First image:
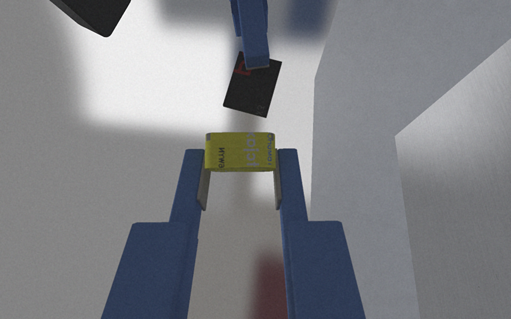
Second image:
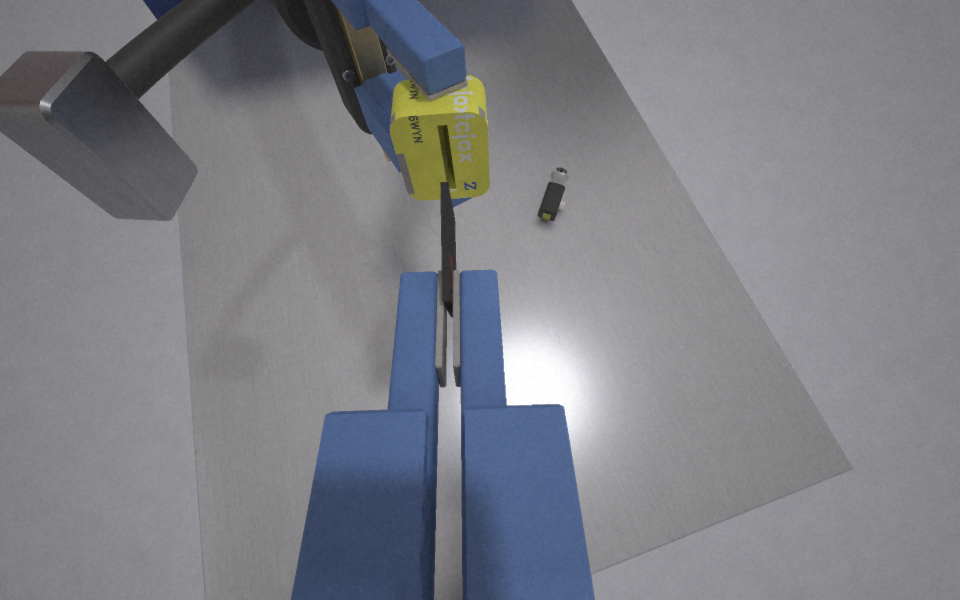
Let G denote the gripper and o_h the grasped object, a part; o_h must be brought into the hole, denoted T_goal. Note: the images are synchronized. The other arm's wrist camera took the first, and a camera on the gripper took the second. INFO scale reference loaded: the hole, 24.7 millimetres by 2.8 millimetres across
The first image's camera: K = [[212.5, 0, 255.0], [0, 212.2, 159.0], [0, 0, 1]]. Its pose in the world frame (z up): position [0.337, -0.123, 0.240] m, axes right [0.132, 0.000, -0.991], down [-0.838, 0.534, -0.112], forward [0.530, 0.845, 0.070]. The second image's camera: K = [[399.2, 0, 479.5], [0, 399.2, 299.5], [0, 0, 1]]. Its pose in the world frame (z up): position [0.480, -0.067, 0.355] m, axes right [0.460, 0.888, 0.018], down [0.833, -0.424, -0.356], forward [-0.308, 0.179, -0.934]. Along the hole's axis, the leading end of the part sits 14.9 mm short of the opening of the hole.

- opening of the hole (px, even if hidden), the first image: (240, 139)
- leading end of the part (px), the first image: (244, 111)
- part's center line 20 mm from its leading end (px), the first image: (254, 77)
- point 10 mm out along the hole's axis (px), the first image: (240, 120)
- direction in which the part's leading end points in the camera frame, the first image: [-0.27, 0.96, -0.11]
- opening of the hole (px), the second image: (447, 160)
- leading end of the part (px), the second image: (448, 202)
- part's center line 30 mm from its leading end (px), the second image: (450, 303)
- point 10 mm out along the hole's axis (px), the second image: (447, 184)
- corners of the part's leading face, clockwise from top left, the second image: (440, 181), (448, 181), (455, 218), (448, 218)
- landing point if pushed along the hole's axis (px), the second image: (448, 165)
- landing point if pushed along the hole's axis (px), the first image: (244, 139)

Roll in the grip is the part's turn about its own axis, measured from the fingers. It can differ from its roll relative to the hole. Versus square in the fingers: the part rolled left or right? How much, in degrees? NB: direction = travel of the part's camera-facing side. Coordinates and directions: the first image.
right, 1°

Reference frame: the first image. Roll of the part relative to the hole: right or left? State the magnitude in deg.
left, 1°

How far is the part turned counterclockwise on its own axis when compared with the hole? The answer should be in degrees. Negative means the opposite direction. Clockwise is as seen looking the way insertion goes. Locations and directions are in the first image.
-1

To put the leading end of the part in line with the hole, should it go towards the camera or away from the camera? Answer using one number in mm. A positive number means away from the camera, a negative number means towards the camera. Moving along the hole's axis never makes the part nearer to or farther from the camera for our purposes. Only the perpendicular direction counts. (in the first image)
+0.2

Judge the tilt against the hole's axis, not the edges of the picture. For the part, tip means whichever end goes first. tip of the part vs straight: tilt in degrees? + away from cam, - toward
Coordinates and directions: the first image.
+2°

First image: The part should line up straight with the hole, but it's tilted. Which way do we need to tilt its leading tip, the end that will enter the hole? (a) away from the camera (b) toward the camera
b

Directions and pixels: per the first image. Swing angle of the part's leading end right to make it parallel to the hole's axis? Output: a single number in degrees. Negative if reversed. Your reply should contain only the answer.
+16

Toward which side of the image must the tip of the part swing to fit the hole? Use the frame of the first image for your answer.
Right

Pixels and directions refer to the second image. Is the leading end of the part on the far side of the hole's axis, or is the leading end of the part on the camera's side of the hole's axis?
far side

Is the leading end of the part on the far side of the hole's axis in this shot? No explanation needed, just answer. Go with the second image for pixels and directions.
yes
